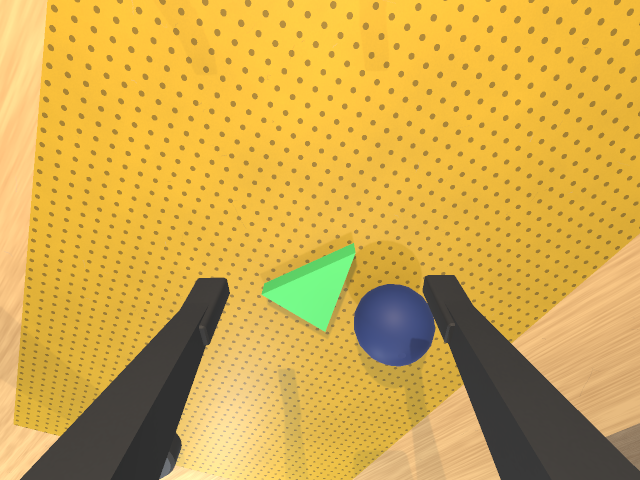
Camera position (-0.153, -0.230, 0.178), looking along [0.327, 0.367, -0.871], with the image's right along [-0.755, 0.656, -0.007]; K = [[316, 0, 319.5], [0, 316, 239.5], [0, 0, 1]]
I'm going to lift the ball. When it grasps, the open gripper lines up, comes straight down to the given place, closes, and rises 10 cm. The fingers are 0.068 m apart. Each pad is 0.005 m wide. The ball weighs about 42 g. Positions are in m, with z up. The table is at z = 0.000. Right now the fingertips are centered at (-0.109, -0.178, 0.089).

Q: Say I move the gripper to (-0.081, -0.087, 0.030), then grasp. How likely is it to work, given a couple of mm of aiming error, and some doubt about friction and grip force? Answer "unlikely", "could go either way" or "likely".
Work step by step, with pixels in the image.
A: Open fingertips: (330, 337) and (435, 336)
Their height above the table: 0.030 m
Way in: clear.
The fingers overlap it by 0.020 m from their tips.
Width at the pads: 0.048 m
Once gripped, the pads press on it about 15° from head-on.
Weight: about 42 g
Center of mass: (393, 323), 0.007 m horizontally from the middle of where it's gripped
The pads can hold that.
Answer: likely

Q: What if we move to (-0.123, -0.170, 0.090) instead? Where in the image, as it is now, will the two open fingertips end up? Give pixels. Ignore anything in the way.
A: (271, 279) and (469, 277)

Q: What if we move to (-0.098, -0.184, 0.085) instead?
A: (199, 281) and (384, 279)

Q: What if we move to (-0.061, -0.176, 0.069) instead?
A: (173, 314) and (322, 312)

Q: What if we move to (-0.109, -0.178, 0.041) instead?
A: (254, 223) and (395, 221)
